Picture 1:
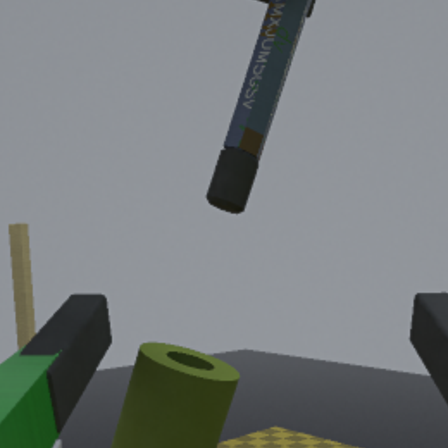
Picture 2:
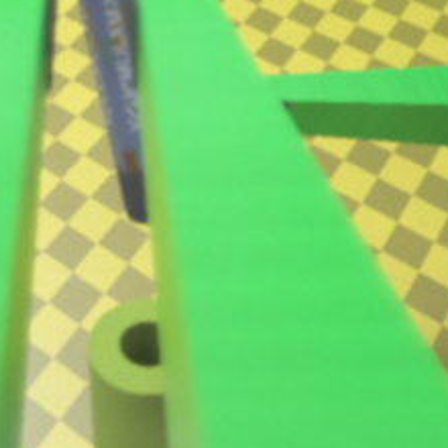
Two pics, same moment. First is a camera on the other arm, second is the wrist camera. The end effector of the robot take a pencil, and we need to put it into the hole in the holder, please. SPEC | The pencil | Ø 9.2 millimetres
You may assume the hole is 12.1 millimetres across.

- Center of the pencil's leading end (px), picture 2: [150, 212]
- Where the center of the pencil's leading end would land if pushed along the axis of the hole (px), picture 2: [152, 354]
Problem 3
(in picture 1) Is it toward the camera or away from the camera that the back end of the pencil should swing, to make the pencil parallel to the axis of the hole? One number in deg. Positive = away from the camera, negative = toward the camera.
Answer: -9
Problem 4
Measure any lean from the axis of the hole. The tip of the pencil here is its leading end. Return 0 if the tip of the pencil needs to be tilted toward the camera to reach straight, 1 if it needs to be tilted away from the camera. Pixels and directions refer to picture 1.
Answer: 1
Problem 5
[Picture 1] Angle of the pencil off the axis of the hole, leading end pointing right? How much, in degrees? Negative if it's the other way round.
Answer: -1
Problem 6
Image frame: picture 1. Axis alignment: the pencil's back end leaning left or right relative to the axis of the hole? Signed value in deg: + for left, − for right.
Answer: -1
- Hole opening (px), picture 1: [190, 360]
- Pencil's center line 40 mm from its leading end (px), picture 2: [110, 22]
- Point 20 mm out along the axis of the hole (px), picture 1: [215, 281]
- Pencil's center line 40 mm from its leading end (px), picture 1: [280, 34]
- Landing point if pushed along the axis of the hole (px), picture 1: [178, 357]
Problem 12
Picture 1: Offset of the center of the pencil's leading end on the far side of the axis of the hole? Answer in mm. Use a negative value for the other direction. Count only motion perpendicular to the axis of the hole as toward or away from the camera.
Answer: -0.2
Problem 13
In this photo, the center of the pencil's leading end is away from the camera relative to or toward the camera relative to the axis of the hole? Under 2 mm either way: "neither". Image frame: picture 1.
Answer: neither
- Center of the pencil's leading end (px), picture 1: [223, 208]
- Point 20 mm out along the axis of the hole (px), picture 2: [147, 269]
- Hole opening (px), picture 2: [148, 343]
